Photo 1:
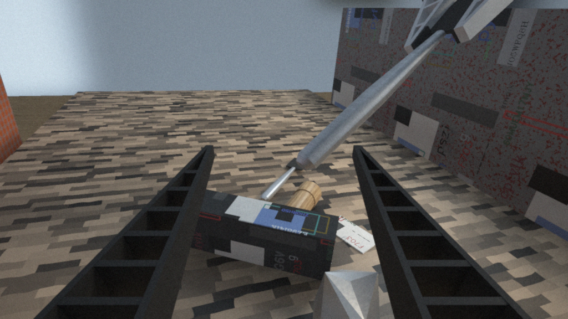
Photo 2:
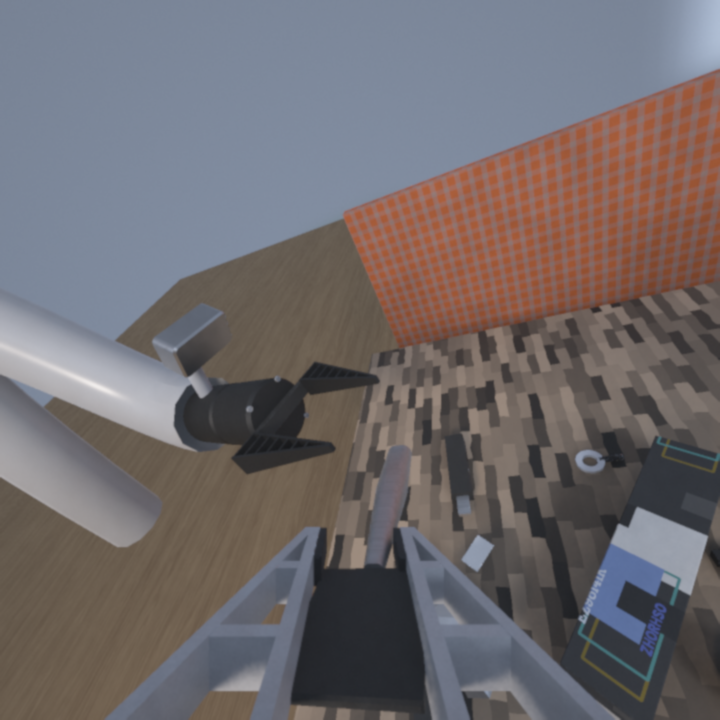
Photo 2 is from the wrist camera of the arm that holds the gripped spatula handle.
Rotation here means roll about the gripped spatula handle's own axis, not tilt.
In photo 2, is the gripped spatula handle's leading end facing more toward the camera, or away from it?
away
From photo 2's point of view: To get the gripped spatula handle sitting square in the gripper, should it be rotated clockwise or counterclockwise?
clockwise
